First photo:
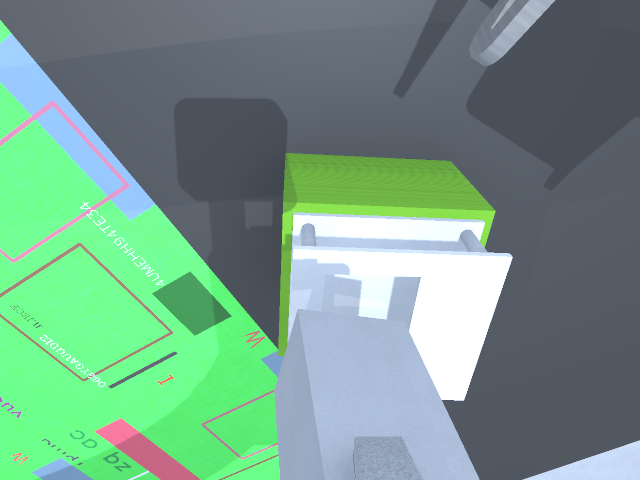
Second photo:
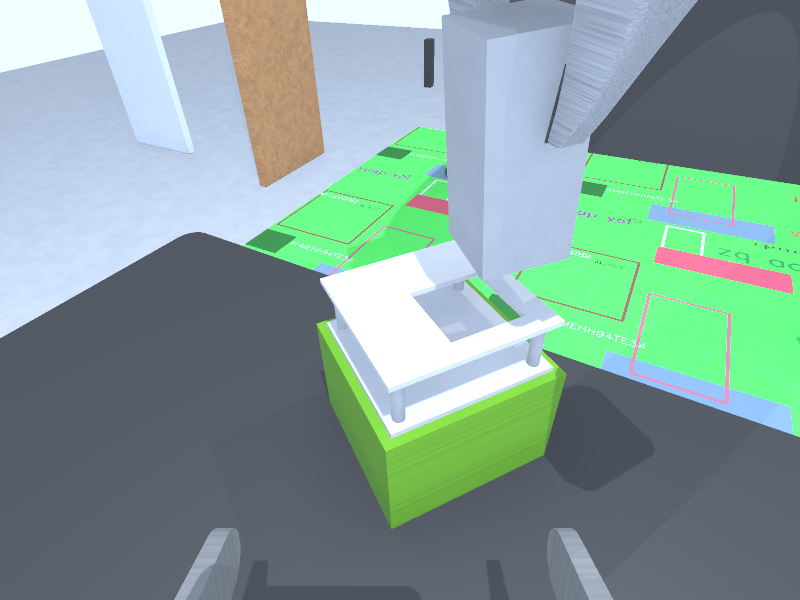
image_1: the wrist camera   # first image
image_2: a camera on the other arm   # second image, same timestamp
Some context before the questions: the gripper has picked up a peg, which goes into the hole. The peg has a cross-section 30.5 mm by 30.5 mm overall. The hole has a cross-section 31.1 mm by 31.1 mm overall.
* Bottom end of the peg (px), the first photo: [337, 357]
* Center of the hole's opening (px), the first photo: [367, 313]
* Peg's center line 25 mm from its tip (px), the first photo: [356, 432]
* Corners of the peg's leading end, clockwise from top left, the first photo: [297, 308], [404, 321], [371, 398], [274, 391]
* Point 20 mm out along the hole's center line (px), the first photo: [376, 356]
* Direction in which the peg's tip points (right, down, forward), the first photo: [-0.12, -0.49, 0.86]
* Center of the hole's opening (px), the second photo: [465, 304]
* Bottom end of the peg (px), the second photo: [506, 244]
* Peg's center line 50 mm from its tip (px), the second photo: [514, 96]
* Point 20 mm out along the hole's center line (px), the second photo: [469, 259]
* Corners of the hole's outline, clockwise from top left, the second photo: [409, 293], [477, 271], [525, 315], [451, 342]
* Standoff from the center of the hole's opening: 24.1 mm
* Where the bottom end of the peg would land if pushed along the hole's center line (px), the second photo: [498, 299]
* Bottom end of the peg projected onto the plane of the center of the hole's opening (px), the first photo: [331, 304]
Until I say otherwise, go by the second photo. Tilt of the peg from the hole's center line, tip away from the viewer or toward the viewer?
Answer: Away
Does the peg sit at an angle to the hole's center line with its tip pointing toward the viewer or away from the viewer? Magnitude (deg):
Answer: Away, 4 deg
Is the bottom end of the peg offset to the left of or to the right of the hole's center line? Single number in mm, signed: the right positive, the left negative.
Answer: +12.0
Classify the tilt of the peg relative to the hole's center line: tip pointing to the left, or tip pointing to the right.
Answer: Right
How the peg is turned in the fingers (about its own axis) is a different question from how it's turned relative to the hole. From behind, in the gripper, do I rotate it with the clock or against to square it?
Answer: against
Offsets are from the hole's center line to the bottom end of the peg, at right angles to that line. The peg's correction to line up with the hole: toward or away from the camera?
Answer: Toward
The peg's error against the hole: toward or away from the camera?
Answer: Away
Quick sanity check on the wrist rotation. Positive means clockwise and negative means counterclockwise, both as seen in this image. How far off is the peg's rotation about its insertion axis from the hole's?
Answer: 11°
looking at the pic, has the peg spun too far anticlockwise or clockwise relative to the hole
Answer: clockwise
